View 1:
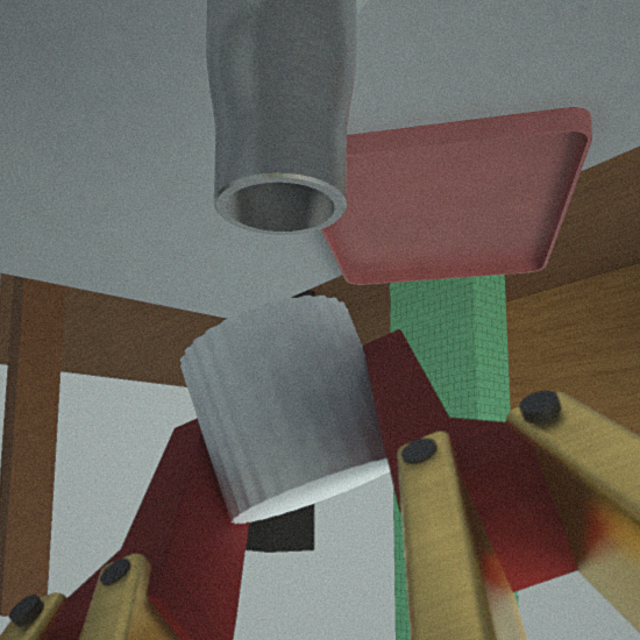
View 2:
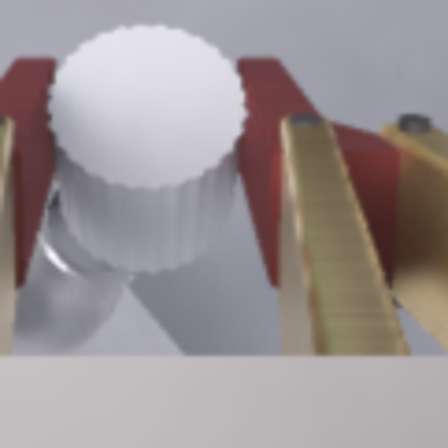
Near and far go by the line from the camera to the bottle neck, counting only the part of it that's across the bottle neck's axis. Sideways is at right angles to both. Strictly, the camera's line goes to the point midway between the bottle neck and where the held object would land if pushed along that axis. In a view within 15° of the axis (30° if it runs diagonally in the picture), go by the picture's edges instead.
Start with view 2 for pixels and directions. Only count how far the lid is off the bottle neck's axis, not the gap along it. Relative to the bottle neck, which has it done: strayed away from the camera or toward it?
toward

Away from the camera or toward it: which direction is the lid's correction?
Away from the camera.

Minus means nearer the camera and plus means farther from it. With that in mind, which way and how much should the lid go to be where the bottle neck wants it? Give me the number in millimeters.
+7.3 mm

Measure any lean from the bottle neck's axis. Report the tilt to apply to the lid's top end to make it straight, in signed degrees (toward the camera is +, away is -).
-11°

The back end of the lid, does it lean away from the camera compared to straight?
No

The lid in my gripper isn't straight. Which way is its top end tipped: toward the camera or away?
Toward the camera.

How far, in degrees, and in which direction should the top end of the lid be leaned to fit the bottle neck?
18° to the right
